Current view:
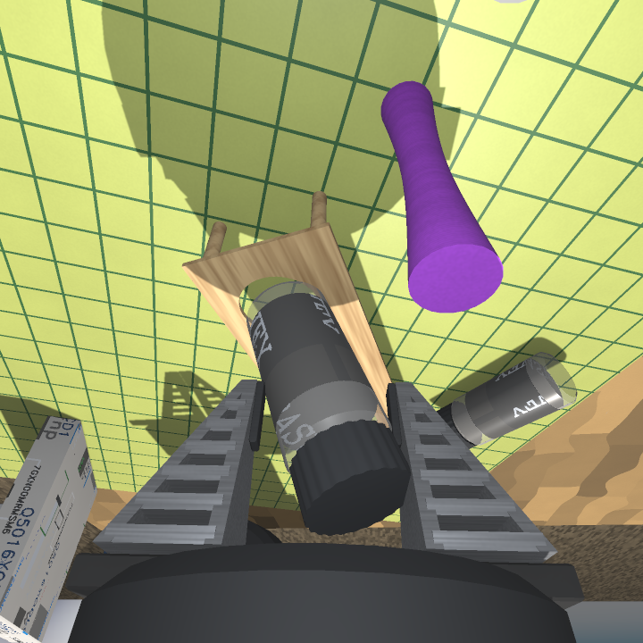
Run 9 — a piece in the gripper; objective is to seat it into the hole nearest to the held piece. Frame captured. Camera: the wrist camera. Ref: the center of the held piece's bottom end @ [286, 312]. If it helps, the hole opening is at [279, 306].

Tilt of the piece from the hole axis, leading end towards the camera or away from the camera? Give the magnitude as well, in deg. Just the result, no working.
Away, 10°

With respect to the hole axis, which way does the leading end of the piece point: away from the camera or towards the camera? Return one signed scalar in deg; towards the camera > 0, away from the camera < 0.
-10

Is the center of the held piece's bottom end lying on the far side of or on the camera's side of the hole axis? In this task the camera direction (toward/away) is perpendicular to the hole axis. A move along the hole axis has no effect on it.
Camera's side

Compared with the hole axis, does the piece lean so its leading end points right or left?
Left

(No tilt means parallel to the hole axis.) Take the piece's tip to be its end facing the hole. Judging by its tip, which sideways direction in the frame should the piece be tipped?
Right
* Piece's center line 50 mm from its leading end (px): [335, 437]
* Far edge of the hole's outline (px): [276, 332]
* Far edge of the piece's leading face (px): [284, 338]
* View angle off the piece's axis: 40°
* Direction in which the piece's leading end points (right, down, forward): [-0.29, -0.62, 0.73]
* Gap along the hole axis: 9 mm
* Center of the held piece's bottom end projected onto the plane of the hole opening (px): [288, 293]
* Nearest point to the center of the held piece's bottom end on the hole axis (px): [277, 325]
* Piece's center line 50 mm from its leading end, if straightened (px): [271, 459]
